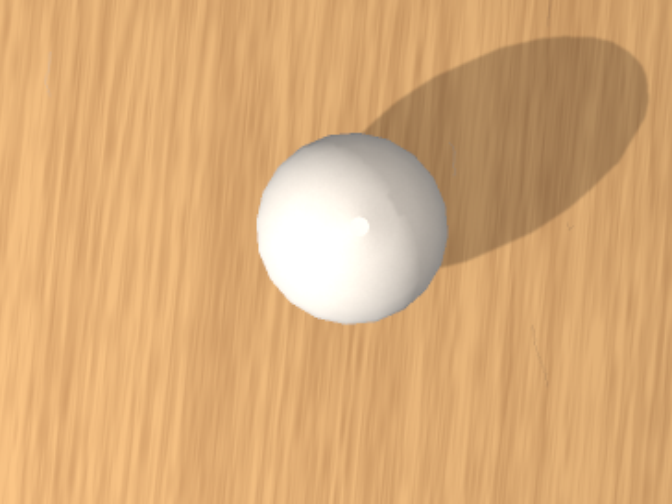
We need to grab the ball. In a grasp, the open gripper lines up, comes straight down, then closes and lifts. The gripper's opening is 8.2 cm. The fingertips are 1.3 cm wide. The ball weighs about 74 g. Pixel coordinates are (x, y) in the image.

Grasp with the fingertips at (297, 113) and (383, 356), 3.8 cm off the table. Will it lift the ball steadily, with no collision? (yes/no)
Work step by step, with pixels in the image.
Way in: clear.
The fingers overlap it by 2.4 cm from their tips.
Width at the pads: 5.8 cm
Once gripped, the pads press on it about 10° from head-on.
Weight: about 74 g
Center of mass: (351, 228), 0.5 cm horizontally from the middle of where it's gripped
The pads can hold that.
Answer: yes
